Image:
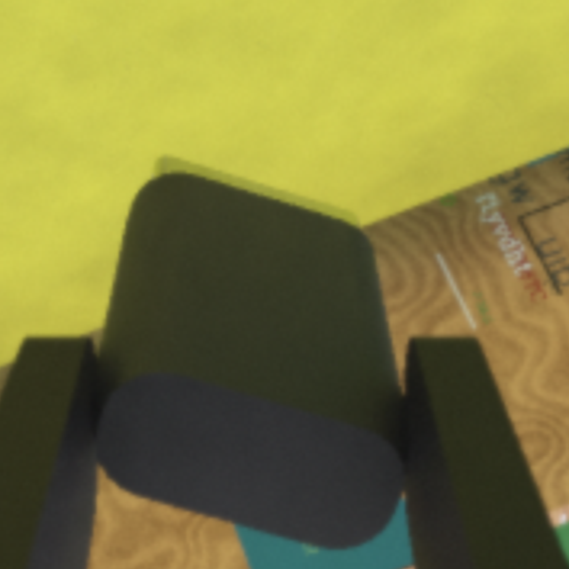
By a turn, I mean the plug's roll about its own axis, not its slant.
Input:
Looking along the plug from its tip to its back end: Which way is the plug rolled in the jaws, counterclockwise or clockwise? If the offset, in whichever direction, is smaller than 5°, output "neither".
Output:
Counterclockwise
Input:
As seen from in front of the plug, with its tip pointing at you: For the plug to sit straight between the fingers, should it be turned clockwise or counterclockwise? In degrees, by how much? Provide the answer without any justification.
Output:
Clockwise, 17.9°
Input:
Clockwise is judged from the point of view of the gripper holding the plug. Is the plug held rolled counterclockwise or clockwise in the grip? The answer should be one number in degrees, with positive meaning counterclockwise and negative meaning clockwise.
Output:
-17.9
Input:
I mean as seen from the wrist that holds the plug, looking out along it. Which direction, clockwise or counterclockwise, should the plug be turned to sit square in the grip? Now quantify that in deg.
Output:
Counterclockwise, 17.9°
